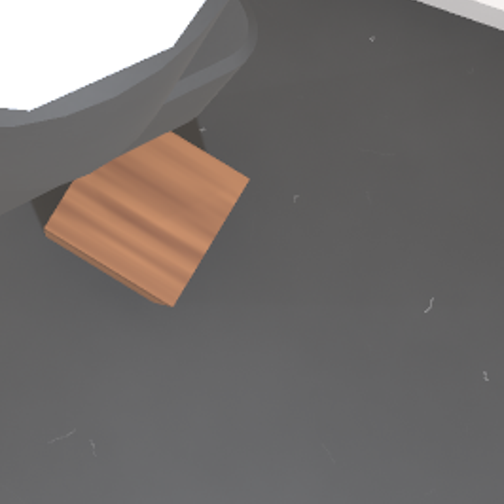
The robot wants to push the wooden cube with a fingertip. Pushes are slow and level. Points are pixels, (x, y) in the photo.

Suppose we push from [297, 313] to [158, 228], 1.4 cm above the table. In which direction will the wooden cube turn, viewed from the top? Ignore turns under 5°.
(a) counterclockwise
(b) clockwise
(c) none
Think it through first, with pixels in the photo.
In the photo, it goes mostly left.
The center of mass is at [138, 210].
The push's line passes through the center of mass.
Pushing left, through the center of mass, slides it with almost no turn.
Answer: c
